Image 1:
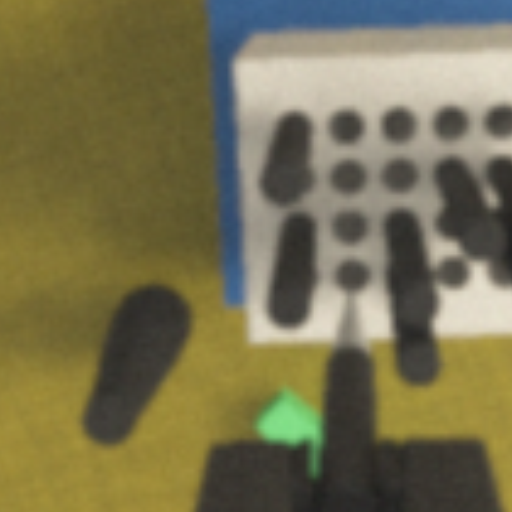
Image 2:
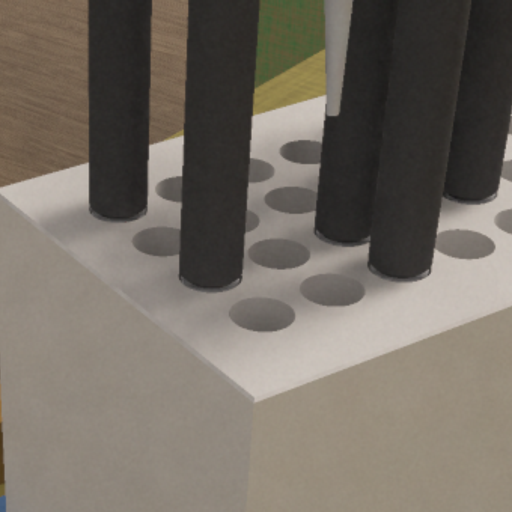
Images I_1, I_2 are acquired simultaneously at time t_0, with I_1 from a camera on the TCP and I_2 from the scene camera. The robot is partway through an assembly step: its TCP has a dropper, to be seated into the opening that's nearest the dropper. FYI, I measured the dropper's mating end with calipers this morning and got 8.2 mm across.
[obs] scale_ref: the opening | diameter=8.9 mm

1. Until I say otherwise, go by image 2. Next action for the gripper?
Tilt the dropper's back end 2.3° right, pivoting on its tip. Move the dropper 2.3 mm right and 2.2 mm towards the camera. Then guide it straight in.
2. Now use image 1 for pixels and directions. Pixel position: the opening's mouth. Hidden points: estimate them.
[351, 276]
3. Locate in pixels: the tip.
[351, 293]
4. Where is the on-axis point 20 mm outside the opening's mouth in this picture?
[352, 300]
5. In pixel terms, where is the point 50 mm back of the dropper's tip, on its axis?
[350, 360]
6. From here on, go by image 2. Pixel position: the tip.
[332, 113]
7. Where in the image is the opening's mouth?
[332, 289]
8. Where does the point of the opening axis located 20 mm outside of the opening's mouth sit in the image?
[346, 156]
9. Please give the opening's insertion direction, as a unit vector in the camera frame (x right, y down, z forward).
[0.03, 0.81, 0.59]
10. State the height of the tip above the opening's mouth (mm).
24.8 mm
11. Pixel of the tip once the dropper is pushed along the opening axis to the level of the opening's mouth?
[316, 280]
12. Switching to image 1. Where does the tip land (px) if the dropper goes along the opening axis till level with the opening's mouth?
[350, 263]
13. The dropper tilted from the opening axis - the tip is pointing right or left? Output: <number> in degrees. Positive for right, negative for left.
0.7
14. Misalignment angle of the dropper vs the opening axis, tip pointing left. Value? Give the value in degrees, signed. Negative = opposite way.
-0.7
